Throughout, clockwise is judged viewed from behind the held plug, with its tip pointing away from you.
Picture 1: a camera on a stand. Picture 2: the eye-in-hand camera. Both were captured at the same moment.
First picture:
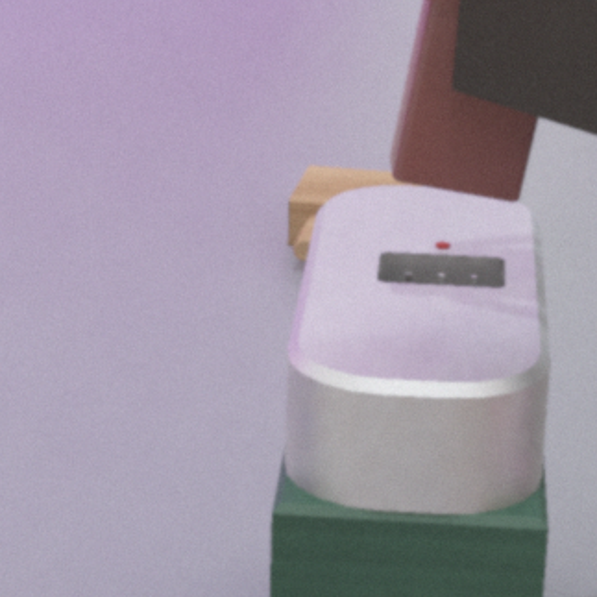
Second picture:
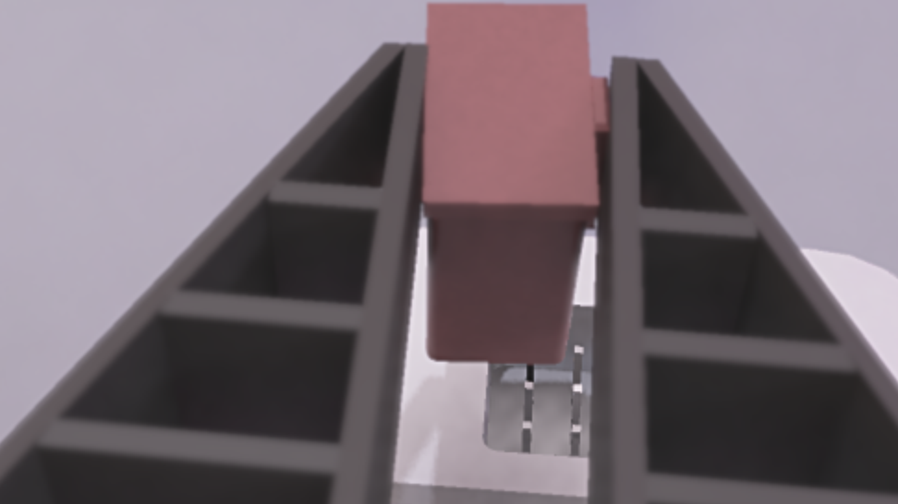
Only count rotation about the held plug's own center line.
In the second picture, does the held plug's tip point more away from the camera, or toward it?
away
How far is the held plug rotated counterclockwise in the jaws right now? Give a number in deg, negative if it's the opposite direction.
4
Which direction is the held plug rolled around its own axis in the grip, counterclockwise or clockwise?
counterclockwise
